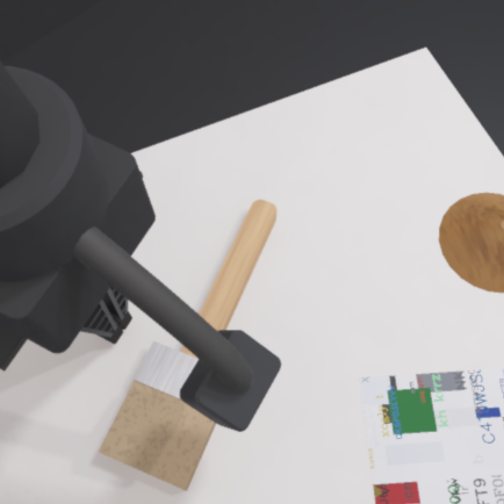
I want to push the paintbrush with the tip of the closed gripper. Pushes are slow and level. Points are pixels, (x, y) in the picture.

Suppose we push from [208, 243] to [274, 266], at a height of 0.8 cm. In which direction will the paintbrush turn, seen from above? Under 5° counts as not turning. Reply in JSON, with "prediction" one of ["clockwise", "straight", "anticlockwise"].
{"prediction": "clockwise"}

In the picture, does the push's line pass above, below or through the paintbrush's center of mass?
Above it

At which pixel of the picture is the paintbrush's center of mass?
[195, 359]

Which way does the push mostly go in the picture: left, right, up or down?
right
